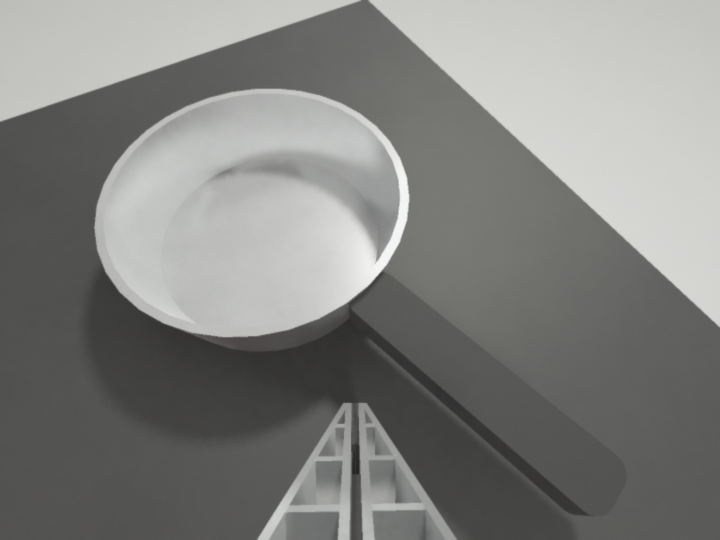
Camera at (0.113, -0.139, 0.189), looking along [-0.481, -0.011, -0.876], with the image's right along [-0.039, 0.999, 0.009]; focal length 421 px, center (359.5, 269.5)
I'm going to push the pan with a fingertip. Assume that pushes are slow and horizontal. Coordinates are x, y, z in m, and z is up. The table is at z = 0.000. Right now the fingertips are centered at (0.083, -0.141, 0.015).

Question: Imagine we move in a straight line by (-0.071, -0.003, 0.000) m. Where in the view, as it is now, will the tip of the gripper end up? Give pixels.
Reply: (354, 260)

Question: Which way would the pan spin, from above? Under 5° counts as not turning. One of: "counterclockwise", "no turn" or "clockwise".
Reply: counterclockwise
